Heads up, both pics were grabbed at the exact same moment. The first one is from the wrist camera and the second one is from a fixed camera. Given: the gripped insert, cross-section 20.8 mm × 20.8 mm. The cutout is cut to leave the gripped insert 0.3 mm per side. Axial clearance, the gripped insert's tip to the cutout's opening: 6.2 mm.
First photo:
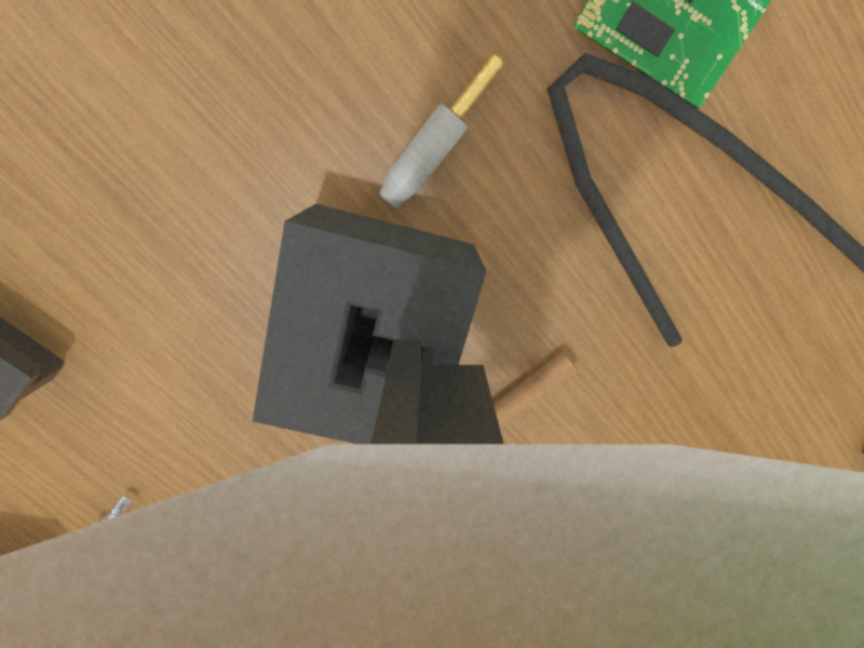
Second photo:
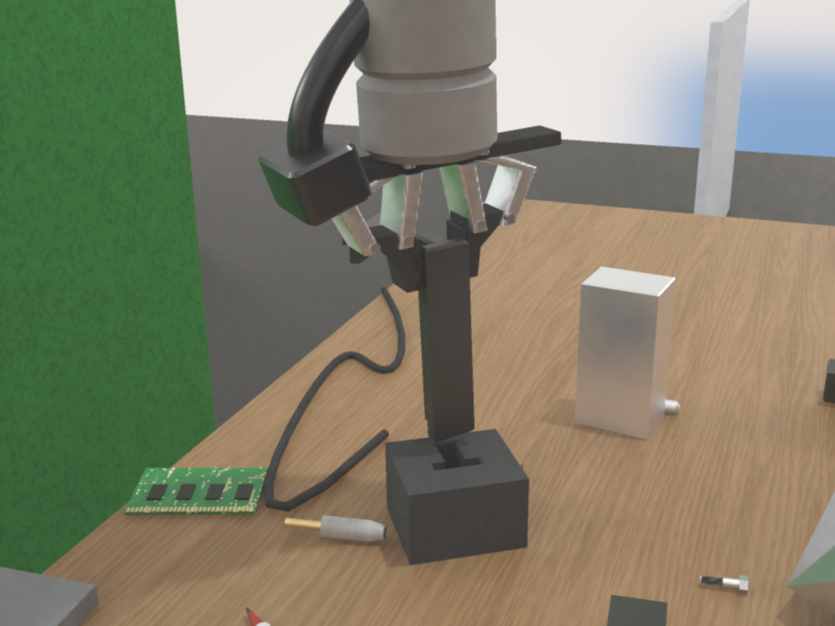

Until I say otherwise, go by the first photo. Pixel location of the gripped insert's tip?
(438, 378)
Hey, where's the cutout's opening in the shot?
(383, 356)
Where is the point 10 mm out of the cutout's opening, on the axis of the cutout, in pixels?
(380, 373)
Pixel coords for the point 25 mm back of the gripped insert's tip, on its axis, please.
(440, 429)
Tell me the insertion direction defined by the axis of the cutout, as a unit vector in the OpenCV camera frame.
[-0.01, -0.33, 0.94]
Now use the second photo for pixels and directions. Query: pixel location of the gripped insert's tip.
(443, 428)
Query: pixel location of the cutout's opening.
(452, 454)
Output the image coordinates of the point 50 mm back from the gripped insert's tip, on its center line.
(439, 328)
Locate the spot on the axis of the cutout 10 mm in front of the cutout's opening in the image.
(452, 434)
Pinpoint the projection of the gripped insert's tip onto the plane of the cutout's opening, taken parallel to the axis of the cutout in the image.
(443, 440)
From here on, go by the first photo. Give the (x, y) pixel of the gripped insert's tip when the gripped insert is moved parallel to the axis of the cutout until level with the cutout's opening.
(438, 368)
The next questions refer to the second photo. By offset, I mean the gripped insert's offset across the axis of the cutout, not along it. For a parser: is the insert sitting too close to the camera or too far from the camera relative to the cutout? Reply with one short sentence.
It is too far from the camera.
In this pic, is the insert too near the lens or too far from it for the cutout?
Too far
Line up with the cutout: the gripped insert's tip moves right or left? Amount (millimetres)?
right, 4 mm
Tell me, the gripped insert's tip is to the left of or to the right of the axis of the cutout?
left
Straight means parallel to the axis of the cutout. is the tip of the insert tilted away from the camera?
yes
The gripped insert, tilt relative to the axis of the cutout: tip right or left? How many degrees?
right, 2°
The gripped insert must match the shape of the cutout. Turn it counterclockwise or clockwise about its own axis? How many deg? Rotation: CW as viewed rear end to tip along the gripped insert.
clockwise, 14°
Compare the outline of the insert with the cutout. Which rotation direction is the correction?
Clockwise
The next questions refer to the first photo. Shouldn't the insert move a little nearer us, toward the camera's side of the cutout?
Yes
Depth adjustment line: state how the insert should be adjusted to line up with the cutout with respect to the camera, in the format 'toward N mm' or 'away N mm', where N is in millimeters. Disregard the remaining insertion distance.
toward 2 mm
